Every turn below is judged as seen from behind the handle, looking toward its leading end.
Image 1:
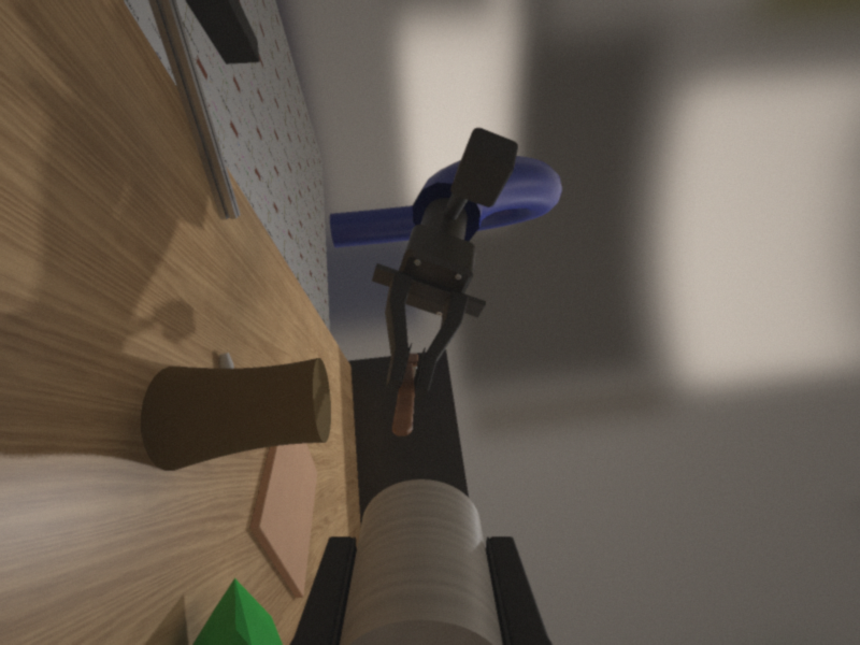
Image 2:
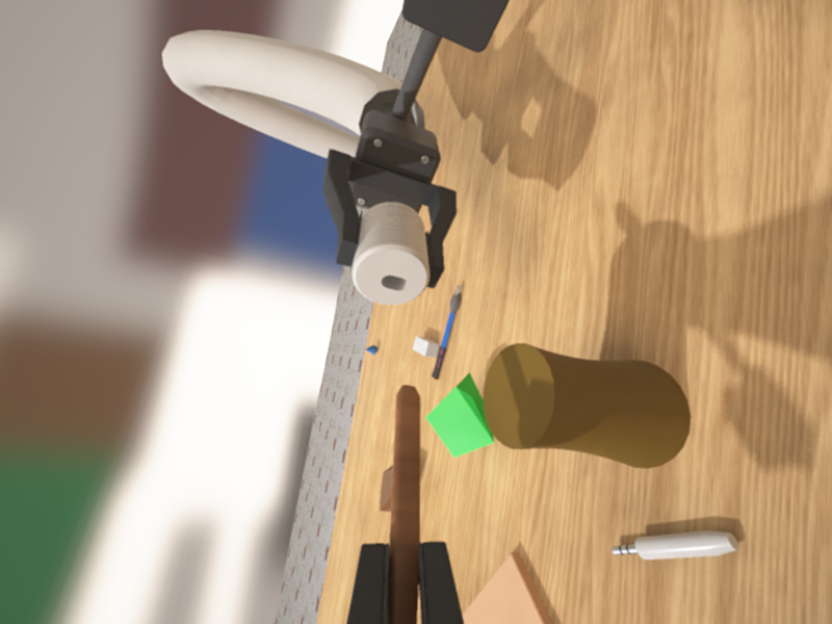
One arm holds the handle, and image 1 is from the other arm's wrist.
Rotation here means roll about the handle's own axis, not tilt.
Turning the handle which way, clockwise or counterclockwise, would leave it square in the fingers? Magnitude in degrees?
counterclockwise, 20.4 degrees

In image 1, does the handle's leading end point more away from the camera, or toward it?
toward

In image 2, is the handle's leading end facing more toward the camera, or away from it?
away

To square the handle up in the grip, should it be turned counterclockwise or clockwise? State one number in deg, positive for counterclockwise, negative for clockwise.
20.4
